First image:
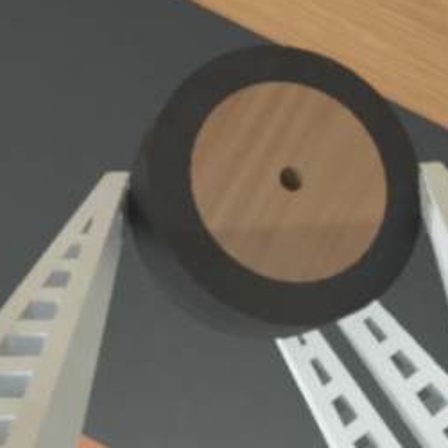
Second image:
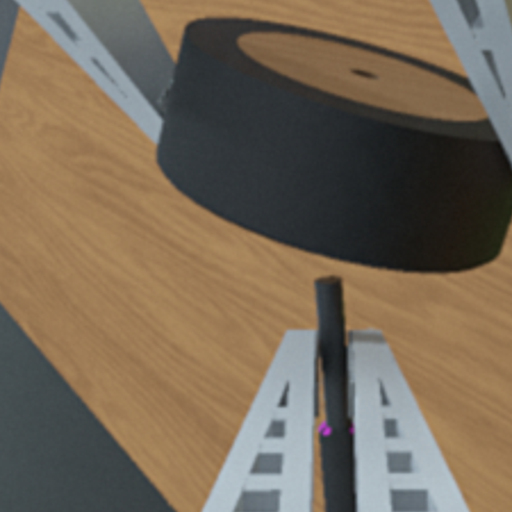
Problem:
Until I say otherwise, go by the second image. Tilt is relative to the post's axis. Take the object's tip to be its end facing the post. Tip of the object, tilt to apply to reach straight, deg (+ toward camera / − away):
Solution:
6°
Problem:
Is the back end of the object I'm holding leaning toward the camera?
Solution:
Yes.
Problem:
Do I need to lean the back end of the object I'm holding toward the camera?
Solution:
No.
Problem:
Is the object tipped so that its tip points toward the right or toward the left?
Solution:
Its tip points toward the left.
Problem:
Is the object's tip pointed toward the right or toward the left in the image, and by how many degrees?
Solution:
Toward the left, 20°
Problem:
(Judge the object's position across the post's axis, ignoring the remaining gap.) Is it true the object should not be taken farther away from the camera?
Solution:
Yes
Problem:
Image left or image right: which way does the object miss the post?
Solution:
Image right
